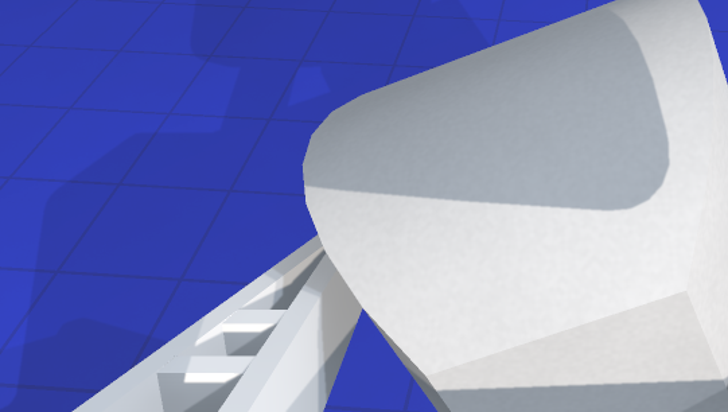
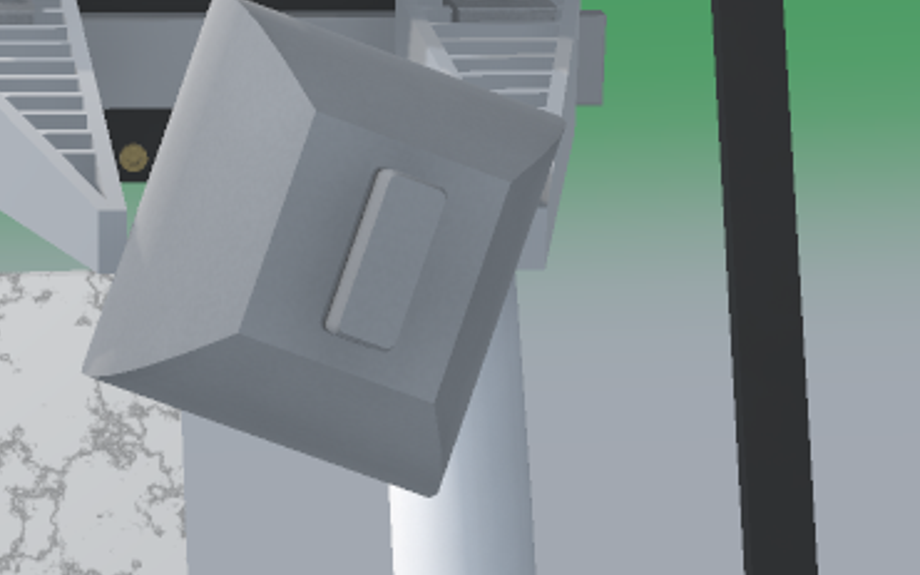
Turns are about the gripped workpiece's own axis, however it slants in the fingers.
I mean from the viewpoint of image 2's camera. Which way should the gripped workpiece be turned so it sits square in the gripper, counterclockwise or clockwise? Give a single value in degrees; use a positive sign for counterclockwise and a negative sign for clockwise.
20
